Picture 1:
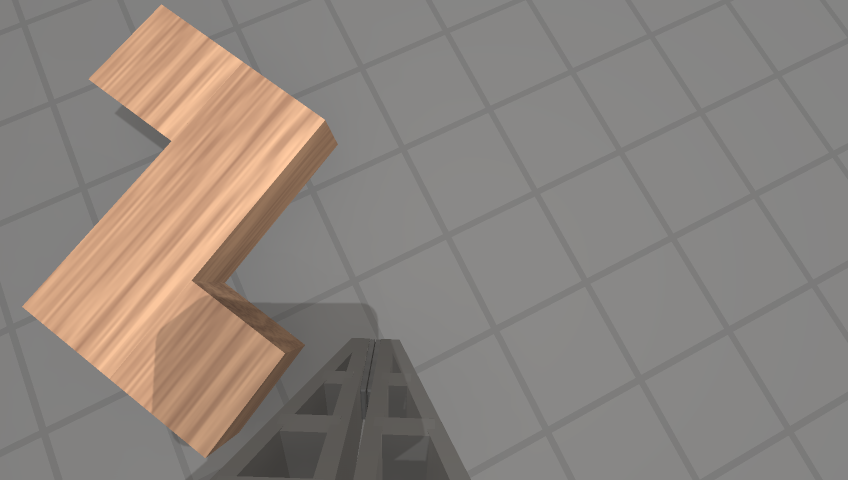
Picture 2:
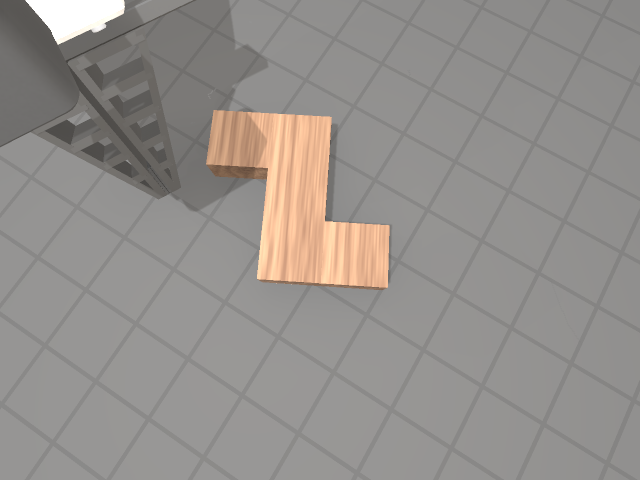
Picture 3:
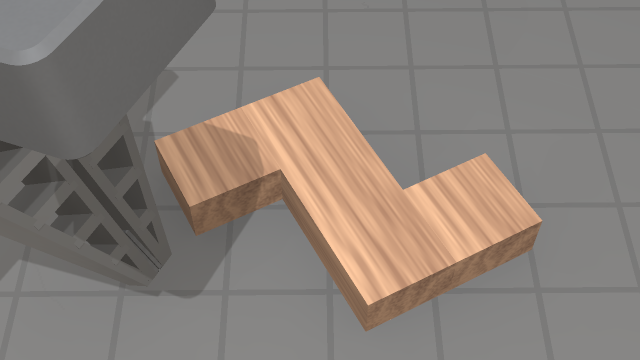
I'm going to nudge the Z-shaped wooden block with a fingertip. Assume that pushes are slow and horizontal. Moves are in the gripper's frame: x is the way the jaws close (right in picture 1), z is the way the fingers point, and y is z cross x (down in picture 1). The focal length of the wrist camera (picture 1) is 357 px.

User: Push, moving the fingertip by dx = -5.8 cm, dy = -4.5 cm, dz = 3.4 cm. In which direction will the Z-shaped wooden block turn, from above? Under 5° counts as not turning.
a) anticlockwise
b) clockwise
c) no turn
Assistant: a
